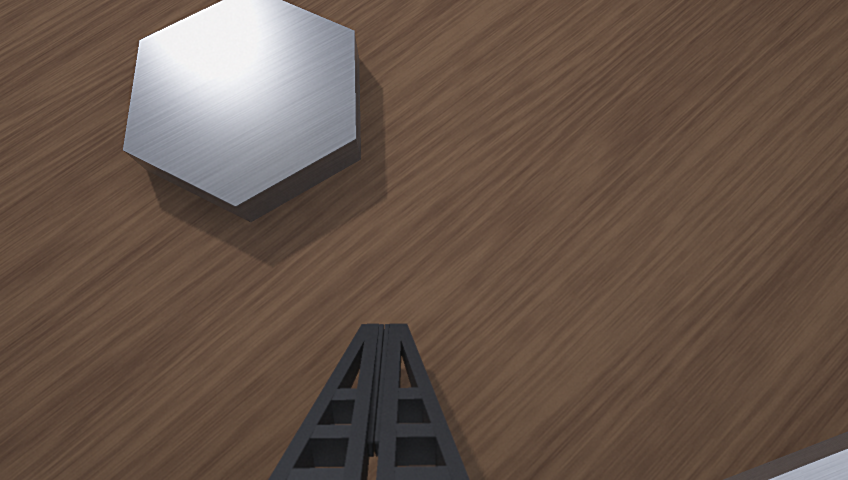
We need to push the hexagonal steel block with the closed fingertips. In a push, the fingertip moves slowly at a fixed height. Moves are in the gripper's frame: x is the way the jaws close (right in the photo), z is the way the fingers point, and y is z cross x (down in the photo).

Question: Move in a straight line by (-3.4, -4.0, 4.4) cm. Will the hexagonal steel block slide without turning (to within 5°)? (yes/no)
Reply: yes
